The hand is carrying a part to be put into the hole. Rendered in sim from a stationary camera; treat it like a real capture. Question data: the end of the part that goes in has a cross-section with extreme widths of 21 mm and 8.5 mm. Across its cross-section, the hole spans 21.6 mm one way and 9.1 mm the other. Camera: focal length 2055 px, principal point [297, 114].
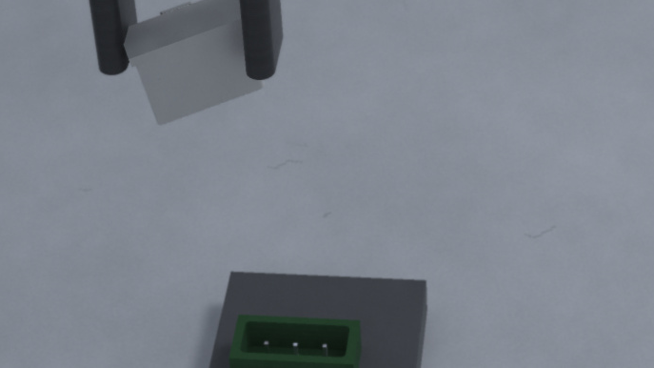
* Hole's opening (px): [294, 339]
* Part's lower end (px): [206, 94]
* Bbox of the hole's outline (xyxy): [239, 320, 350, 357]
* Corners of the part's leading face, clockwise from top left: [148, 99], [254, 61], [265, 88], [158, 127]
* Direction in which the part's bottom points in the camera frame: [0.22, 0.72, 0.66]
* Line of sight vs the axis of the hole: 46°
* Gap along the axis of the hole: 61 mm
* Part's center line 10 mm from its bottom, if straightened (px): [202, 50]
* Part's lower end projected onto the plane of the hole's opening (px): [232, 333]

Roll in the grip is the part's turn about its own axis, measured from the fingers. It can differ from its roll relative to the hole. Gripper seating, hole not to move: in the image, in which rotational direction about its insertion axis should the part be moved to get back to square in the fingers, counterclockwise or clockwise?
Clockwise

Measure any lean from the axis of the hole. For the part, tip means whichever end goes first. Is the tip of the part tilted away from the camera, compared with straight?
Yes

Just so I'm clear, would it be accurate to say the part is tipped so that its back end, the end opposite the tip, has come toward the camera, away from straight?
Yes

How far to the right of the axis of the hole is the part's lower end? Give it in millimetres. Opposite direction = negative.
-13

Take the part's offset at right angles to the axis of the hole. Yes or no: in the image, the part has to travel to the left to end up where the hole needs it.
No

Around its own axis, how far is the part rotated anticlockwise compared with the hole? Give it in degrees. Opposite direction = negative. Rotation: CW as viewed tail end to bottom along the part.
23

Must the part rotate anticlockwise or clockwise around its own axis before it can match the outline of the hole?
Clockwise

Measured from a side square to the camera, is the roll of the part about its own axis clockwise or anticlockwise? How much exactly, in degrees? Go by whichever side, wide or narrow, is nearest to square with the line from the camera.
1° anticlockwise

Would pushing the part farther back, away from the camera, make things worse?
Yes

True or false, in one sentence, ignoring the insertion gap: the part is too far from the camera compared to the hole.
True, it is too far from the camera.

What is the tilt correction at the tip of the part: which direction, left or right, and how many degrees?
Left, 10°

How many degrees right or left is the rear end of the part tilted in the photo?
10° left.
